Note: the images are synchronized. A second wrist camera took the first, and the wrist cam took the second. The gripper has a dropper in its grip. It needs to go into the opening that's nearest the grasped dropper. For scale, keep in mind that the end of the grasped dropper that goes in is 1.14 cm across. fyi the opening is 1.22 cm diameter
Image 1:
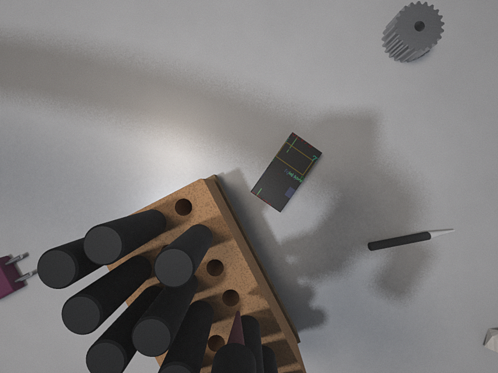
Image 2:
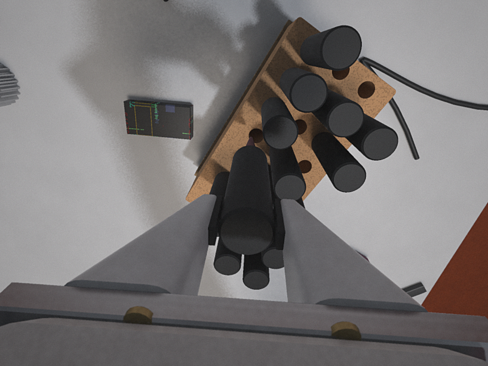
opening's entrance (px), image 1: (230, 297)
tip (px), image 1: (238, 312)
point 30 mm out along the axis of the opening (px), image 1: (227, 319)
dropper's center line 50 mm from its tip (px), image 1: (233, 368)
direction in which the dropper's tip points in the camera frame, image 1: [0.01, -0.02, 1.00]
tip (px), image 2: (250, 138)
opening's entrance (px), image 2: (256, 135)
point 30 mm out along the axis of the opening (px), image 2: (256, 147)
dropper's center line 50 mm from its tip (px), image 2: (249, 164)
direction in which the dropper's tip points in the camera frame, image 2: [0.04, -0.43, 0.90]
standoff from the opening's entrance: 23.0 mm
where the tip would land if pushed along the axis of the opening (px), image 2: (251, 130)
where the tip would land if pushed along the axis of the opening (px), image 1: (239, 296)

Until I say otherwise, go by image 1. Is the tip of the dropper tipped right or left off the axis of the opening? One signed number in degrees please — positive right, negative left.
0

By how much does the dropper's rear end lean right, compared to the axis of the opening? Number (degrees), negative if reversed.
0

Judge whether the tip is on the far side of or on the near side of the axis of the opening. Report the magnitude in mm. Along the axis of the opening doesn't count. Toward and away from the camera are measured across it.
near side, 1.5 mm

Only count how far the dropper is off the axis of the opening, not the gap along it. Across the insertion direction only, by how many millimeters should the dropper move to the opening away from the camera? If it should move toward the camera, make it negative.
+1.5 mm

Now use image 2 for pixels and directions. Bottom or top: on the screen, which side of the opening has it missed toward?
top

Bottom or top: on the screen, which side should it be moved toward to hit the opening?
bottom
